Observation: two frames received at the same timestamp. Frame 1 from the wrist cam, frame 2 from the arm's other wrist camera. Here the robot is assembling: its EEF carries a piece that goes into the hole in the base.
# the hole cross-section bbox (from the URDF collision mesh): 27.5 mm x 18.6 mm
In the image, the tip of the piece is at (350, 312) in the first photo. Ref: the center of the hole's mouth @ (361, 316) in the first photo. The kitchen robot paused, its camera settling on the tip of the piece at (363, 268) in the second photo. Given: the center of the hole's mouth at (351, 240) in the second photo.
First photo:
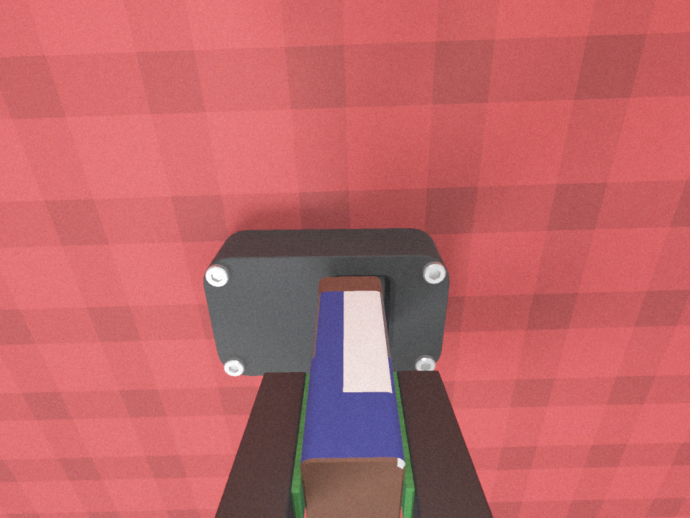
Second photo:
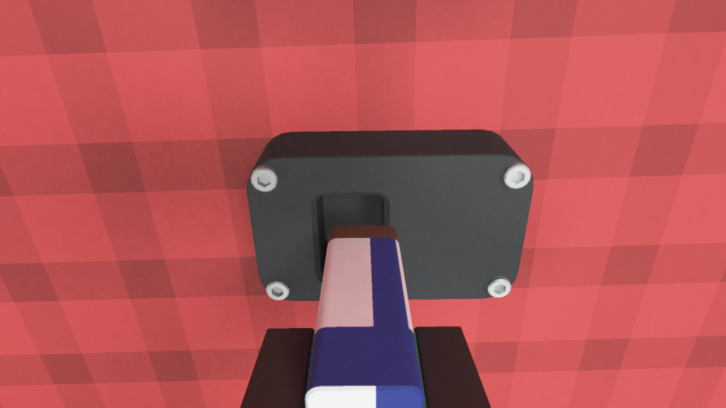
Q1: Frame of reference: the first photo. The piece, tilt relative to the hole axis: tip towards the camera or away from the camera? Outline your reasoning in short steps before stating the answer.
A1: Tip at (350, 312)
50 mm back along its center line: (352, 472)
If it were straight, that would be at (352, 461)
The difference has a component of 11.9 px away from the camera
At about 3.38 px/mm, that's 11.9 / 3.38 = 3.5 mm
Its rear end leans asin(3.5 / 50) = 4° that way, so its tip points towards the camera
=> Towards

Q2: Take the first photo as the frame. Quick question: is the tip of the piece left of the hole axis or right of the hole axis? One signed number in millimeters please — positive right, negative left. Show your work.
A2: Tip at (350, 312), hole at (361, 316)
Gap along the axis ≈ 5.9 mm
Pushed straight in, it lands at (350, 302)
Its miss has a component of 10.3 px left
Scale that way ≈ 3.13 px/mm
Offset = 10.3 / 3.13 = 3.3 mm
=> -3.3

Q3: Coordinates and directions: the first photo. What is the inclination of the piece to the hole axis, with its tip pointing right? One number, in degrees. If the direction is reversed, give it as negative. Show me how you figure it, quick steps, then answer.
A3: Tip at (350, 312)
50 mm back along its center line: (352, 472)
If it were straight, that would be at (352, 461)
The difference has a component of 0.1 px right
At about 5.15 px/mm, that's 0.1 / 5.15 = 0.0 mm
Its rear end leans asin(0.0 / 50) = 0° that way
=> 0

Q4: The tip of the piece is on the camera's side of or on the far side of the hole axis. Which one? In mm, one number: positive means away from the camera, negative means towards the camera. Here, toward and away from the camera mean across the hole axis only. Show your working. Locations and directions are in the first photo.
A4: The first photo: tip at (350, 312), hole at (361, 316)
The second photo: tip at (363, 268), hole at (351, 240)
Let g be the gap along the axis, d the offset away from the first photo's camera, and s the offset to the right in the first photo
s ≈ -3.3 mm
In the first photo it looks -1.1 mm out along the axis: 0.57 g + 0.82 d + 0.02 s = -1.1
In the second photo it looks 7.6 mm out along the axis: 0.53 g - 0.85 d + 0.06 s = 7.6
Solving: g = 6.0 mm, d = -5.4 mm
=> -5.4

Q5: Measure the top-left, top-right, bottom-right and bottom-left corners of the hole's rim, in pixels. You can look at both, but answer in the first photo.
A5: (330, 279), (391, 278), (388, 349), (333, 350)

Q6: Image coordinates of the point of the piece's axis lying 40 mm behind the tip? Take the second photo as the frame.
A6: (364, 377)

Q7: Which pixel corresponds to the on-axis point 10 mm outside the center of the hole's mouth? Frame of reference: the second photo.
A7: (350, 260)

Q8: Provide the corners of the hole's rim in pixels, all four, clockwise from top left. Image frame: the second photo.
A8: (315, 197), (384, 196), (383, 279), (320, 280)

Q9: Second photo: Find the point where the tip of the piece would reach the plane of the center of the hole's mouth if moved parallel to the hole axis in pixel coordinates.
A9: (363, 256)

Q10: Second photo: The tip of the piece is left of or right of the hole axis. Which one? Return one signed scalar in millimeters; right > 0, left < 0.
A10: 3.5
